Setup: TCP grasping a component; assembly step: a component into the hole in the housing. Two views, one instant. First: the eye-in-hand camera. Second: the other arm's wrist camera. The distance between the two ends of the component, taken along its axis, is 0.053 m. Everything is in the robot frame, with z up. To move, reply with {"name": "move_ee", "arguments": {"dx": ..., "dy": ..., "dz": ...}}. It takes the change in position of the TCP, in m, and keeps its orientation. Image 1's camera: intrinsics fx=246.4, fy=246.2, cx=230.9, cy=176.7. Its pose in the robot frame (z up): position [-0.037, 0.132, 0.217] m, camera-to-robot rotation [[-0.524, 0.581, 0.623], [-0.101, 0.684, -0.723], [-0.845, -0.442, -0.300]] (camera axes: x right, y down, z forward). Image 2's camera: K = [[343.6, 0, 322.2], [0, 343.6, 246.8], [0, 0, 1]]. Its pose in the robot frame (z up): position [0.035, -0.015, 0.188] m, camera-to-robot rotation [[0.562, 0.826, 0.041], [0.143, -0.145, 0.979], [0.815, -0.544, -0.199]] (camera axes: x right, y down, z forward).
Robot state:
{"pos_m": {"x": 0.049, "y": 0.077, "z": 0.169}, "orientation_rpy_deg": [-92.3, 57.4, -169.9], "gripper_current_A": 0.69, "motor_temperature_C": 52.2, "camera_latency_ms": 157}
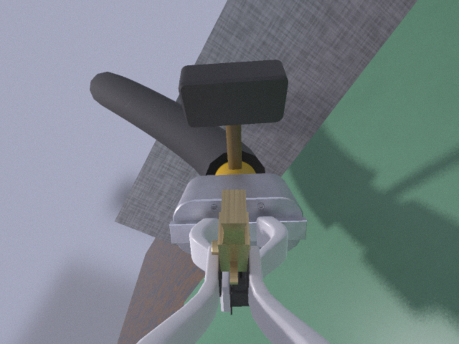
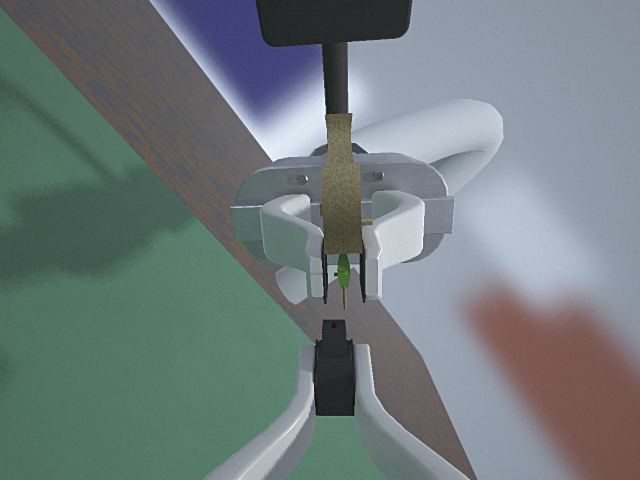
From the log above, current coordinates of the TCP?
{"x": 0.049, "y": 0.077, "z": 0.169}
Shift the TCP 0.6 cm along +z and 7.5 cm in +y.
{"name": "move_ee", "arguments": {"dx": 0.000, "dy": 0.075, "dz": 0.006}}
